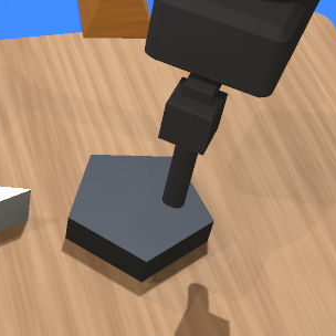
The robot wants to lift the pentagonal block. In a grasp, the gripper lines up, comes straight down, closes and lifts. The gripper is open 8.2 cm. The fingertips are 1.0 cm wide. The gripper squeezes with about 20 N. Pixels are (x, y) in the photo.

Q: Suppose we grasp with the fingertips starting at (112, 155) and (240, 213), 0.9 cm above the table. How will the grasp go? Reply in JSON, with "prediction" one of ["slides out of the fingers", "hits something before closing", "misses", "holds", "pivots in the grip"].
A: {"prediction": "slides out of the fingers"}
